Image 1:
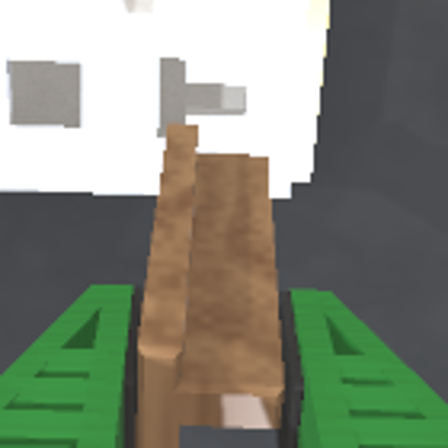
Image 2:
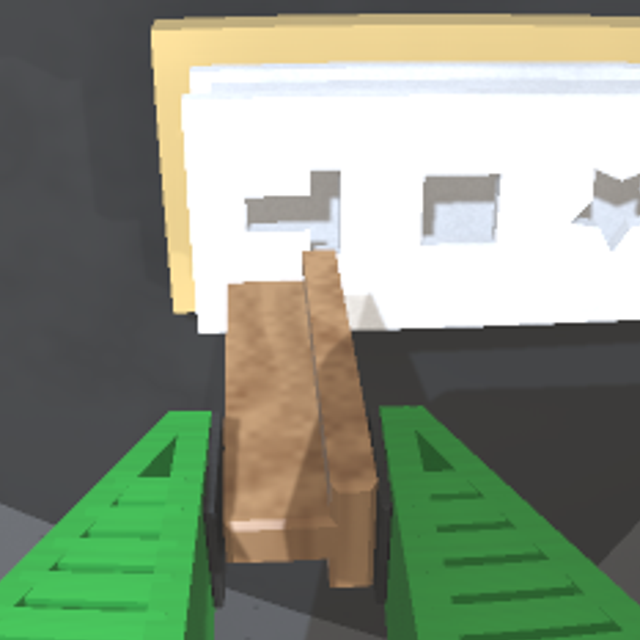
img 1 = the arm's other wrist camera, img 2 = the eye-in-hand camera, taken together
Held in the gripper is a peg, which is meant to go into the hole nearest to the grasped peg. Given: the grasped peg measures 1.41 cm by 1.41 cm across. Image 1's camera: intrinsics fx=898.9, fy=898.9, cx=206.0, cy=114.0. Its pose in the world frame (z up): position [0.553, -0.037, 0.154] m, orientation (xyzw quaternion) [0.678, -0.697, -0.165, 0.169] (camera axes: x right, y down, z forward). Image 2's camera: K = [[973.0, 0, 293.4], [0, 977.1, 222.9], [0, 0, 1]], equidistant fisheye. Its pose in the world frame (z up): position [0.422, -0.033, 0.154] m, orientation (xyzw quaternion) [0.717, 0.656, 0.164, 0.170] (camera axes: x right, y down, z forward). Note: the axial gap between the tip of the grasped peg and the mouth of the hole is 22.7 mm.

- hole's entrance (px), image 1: (202, 99)
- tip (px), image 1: (216, 167)
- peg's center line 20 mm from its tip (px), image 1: (213, 253)
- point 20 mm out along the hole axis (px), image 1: (203, 161)
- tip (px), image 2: (281, 296)
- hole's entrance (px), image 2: (293, 213)
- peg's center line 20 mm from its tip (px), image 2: (288, 386)
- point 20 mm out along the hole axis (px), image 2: (294, 281)
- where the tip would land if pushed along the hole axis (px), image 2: (281, 217)
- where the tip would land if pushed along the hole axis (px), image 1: (213, 96)

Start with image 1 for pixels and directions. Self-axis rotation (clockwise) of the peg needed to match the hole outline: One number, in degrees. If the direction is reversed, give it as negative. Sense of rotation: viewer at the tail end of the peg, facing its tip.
0.0

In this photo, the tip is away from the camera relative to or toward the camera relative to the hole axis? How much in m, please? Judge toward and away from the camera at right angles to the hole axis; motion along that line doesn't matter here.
0.001 m toward

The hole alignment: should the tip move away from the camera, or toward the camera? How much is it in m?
0.001 m away

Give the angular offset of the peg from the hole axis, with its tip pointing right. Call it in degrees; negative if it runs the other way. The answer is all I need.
2.2

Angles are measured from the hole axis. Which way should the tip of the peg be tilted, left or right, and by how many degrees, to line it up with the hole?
Left, 2.2 degrees

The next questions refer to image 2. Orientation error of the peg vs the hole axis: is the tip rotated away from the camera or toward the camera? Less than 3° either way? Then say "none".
none

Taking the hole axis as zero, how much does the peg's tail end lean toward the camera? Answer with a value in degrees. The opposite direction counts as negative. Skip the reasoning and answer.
0.6
